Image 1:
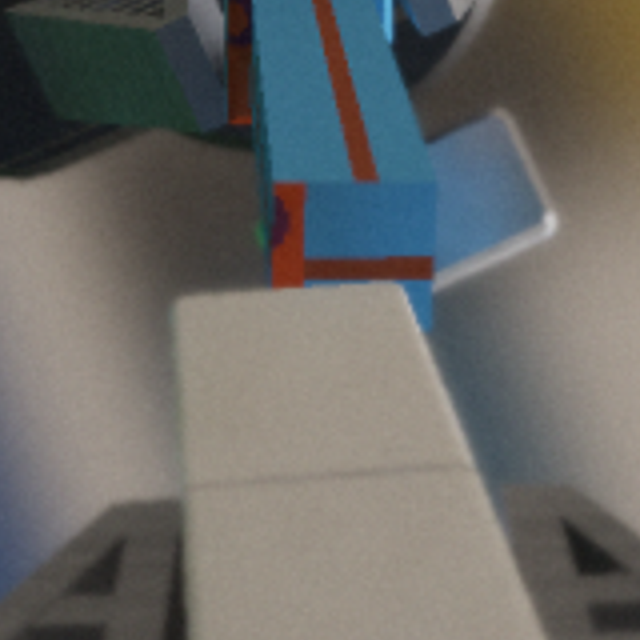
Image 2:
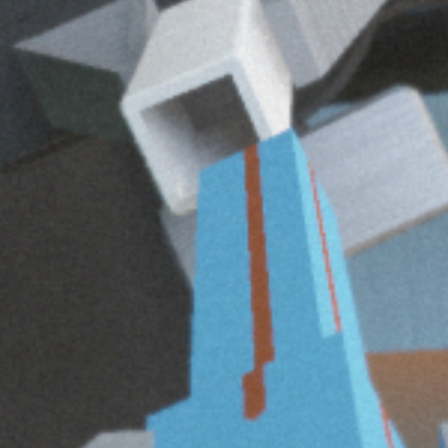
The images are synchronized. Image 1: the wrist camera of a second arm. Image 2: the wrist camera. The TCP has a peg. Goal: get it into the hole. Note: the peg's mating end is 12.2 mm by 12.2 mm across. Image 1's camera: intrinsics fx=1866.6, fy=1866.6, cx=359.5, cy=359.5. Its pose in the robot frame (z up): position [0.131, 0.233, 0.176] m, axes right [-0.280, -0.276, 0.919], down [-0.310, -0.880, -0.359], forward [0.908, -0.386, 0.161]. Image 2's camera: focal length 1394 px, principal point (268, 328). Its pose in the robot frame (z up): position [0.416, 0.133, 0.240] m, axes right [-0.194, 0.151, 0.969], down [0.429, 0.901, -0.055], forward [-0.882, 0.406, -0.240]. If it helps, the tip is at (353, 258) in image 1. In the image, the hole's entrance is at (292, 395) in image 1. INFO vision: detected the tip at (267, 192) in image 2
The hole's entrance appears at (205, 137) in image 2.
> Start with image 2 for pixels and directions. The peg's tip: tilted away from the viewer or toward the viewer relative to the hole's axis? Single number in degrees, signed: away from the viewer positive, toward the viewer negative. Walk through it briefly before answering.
If it were straight, the peg would be seen about 19° from end-on
It's seen about 21° from end-on
Its tail end leans 21 - 19 = 2° away from the viewer, so its tip points toward the viewer
So: -2
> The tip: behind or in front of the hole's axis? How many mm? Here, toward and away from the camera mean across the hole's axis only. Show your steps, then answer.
Tip at (267, 192), hole at (205, 137)
Gap along the axis ≈ 8.9 mm
Pushed straight in, it lands at (268, 169)
Its miss has a component of 23.6 px away from the viewer
Scale that way ≈ 7.68 px/mm
Offset = 23.6 / 7.68 = 3.1 mm
So: 3.1 mm behind
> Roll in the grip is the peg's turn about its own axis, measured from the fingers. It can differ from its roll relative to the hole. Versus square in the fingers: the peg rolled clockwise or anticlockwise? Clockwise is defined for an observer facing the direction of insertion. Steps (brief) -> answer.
Across its tip, its midline runs from (221, 214) to (313, 171)
Square in the fingers, that would run from (216, 195) to (318, 190)
So it's rolled about 24° anticlockwise
So: Anticlockwise
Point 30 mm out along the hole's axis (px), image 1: (265, 261)
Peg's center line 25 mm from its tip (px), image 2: (275, 278)
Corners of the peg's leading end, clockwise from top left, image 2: (198, 171), (291, 127), (334, 213), (244, 255)
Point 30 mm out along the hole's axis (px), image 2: (187, 219)
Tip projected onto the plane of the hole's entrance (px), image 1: (367, 298)
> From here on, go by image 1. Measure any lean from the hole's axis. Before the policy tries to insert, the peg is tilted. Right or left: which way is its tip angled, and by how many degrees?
Left, 3 degrees
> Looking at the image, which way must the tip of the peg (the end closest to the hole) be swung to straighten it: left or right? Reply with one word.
right
